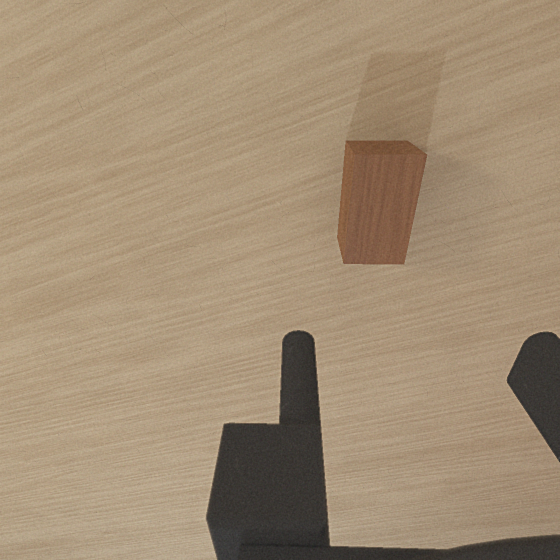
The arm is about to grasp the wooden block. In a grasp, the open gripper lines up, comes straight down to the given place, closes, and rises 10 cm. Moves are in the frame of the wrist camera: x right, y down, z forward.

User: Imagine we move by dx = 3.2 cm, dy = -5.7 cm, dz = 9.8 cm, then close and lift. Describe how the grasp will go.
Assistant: A finger hits the wooden block on the way in.

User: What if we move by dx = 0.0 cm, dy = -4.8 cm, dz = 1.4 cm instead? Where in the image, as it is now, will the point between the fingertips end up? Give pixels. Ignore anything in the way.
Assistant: (397, 209)

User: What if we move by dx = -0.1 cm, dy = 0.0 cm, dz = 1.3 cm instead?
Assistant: (394, 351)

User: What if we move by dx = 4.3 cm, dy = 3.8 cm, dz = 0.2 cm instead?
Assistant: (548, 480)

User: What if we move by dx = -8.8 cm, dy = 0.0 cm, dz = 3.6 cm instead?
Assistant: (162, 339)

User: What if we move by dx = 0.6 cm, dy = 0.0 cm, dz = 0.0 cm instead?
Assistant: (432, 359)

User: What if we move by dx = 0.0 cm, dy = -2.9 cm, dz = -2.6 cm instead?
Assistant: (458, 259)

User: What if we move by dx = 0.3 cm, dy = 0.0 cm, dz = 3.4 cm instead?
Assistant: (388, 340)
